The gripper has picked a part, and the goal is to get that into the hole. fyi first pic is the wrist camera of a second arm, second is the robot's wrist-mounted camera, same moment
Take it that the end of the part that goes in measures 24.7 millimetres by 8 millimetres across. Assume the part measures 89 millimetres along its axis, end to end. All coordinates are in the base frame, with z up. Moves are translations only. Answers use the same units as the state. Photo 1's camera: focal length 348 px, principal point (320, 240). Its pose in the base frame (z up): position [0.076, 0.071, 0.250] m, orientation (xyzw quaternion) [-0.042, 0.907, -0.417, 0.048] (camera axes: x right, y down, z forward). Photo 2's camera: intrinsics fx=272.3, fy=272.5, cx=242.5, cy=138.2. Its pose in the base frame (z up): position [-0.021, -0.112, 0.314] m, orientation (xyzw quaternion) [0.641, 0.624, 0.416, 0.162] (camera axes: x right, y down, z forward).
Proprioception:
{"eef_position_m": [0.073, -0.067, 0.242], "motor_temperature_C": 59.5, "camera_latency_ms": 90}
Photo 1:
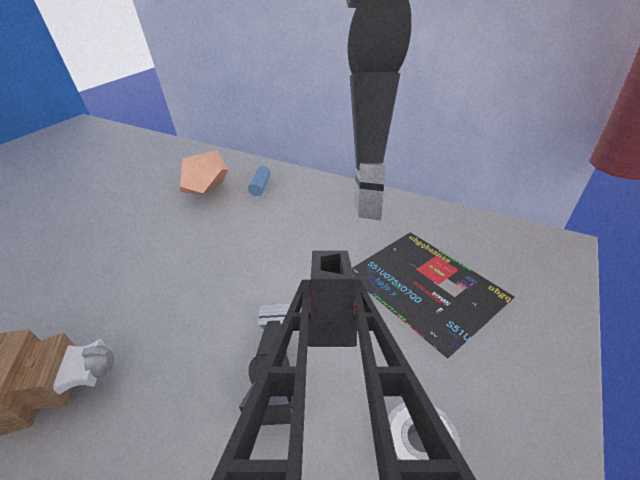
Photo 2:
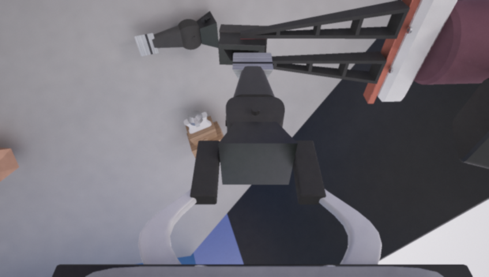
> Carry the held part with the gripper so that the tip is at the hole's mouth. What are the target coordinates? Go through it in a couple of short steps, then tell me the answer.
Now at [0.073, -0.067, 0.242]
Move by [0.014, 0.003, -0.026]
x: 0.073 + 0.014 = 0.087
y: -0.067 + 0.003 = -0.064
z: 0.242 - 0.026 = 0.216
So: [0.087, -0.064, 0.216]
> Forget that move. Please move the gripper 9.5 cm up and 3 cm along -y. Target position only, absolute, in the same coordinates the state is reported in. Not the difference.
[0.073, -0.097, 0.337]
